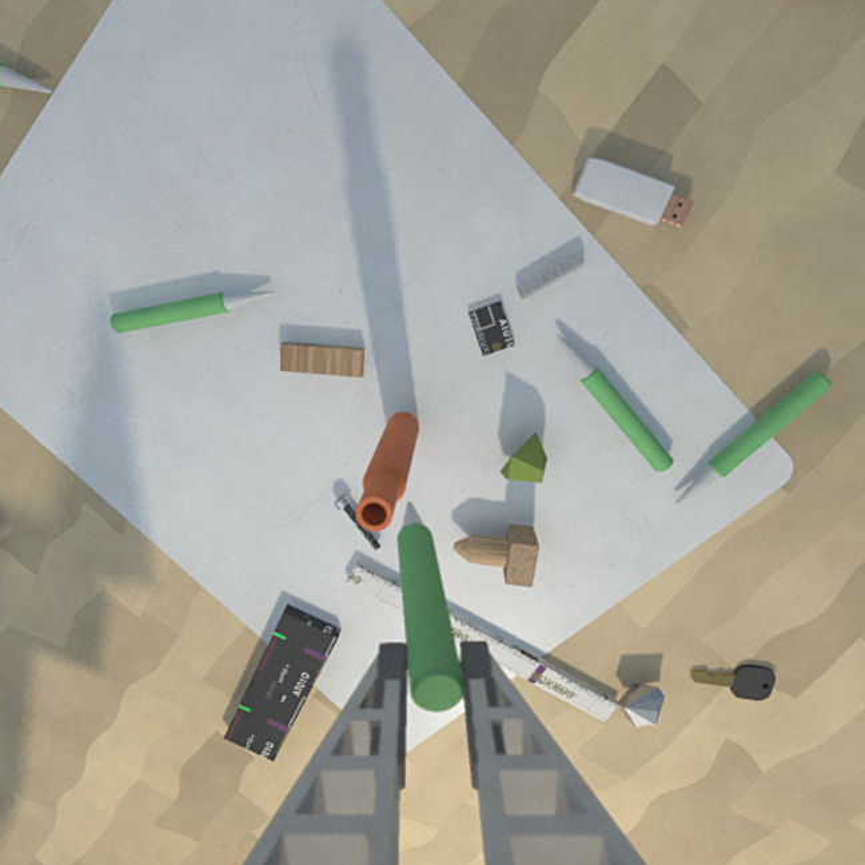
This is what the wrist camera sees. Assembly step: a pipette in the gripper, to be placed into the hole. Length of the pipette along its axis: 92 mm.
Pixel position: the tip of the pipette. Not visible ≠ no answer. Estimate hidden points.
x=409, y=503
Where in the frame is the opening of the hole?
x=374, y=514
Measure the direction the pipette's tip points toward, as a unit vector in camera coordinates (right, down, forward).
[-0.02, -0.31, 0.95]
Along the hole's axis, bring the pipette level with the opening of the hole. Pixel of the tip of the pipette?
x=412, y=491
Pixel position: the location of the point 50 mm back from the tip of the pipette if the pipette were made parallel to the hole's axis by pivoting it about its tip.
x=394, y=578
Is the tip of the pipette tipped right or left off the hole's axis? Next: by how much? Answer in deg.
left, 8°
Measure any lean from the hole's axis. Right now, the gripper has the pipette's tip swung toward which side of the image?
Left
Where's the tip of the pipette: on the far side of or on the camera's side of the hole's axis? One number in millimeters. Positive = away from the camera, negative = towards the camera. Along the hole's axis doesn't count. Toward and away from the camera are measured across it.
-12.9
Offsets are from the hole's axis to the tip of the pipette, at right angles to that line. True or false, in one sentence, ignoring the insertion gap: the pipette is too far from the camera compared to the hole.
False, it is not too far from the camera.
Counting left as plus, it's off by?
-11.2 mm
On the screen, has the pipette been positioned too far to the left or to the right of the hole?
It has been positioned too far to the right.
